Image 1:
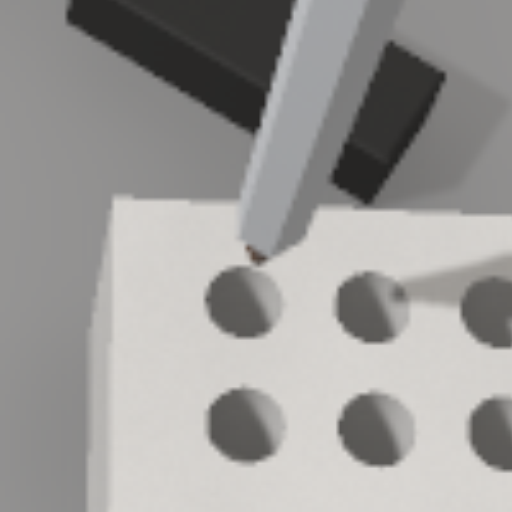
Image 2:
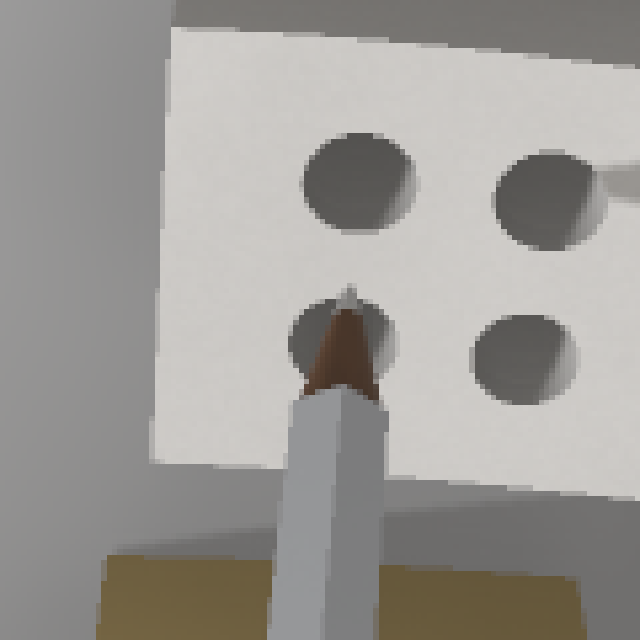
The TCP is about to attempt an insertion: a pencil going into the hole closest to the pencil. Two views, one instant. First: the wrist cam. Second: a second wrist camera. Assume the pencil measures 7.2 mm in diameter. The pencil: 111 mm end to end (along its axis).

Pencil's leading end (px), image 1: (255, 263)
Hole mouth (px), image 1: (244, 302)
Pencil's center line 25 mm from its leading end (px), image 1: (280, 194)
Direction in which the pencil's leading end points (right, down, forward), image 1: [0.01, 0.25, 0.97]
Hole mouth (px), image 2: (360, 183)
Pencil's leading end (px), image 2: (350, 288)
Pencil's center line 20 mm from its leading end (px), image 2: (335, 466)
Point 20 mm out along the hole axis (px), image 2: (367, 295)
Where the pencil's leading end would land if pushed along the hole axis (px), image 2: (346, 207)
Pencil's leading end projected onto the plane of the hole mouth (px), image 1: (236, 319)
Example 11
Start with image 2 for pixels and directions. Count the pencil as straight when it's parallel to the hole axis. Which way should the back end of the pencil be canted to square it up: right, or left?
It should be canted right.
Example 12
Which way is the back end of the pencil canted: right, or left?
It's canted left.
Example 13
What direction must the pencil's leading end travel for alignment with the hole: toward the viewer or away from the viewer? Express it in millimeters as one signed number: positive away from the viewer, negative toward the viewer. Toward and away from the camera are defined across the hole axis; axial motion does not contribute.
-2.0
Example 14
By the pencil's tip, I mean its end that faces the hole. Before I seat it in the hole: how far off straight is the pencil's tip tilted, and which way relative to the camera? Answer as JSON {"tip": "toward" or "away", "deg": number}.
{"tip": "toward", "deg": 9.6}
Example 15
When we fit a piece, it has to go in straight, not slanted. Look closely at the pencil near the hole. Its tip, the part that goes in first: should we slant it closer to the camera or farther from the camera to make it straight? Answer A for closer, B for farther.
B
